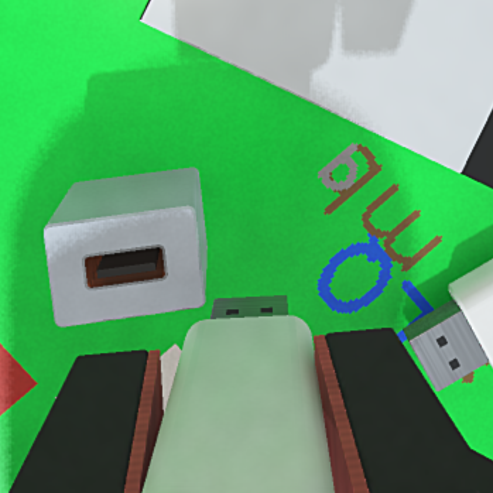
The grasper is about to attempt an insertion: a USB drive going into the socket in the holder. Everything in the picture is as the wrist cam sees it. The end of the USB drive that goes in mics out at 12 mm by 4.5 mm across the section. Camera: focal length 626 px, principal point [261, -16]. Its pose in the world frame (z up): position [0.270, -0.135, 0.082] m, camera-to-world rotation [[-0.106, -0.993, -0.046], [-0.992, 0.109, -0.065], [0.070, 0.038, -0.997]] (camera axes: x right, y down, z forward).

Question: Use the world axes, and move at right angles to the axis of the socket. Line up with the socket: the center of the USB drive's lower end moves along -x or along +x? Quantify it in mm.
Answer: +x, 9 mm
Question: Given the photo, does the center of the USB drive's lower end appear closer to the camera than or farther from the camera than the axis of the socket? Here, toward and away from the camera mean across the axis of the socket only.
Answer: farther
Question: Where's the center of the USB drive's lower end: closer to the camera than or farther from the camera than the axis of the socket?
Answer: farther
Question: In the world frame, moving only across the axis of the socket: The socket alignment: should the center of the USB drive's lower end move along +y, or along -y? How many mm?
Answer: +y, 20 mm
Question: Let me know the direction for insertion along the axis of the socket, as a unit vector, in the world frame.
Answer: [0.00, 0.00, -1.00]
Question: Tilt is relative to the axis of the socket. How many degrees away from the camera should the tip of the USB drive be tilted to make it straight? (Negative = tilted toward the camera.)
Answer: -7°
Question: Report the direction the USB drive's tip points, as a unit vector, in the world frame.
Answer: [-0.13, -0.07, -0.99]
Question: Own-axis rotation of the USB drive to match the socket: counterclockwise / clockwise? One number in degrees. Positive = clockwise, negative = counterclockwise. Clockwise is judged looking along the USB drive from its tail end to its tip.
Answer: -3
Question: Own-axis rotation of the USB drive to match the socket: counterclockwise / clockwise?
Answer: counterclockwise
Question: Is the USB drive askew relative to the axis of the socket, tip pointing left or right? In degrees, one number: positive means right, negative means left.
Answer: +5
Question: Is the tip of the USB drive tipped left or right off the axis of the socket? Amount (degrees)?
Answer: right, 5 deg
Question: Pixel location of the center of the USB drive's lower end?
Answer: [251, 310]
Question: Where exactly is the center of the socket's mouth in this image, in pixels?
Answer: [125, 267]
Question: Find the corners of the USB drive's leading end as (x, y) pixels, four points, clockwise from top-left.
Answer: [213, 297], [287, 294], [288, 323], [215, 326]
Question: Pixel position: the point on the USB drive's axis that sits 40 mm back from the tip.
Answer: [239, 483]
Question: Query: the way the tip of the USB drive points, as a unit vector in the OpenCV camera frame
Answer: [0.01, 0.09, 1.00]
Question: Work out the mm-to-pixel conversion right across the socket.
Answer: 6.1
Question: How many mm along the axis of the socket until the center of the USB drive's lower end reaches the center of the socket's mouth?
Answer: 3 mm
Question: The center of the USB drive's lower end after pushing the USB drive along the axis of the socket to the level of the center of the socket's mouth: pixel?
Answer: [250, 300]
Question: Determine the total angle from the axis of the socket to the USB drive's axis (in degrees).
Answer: 9 deg
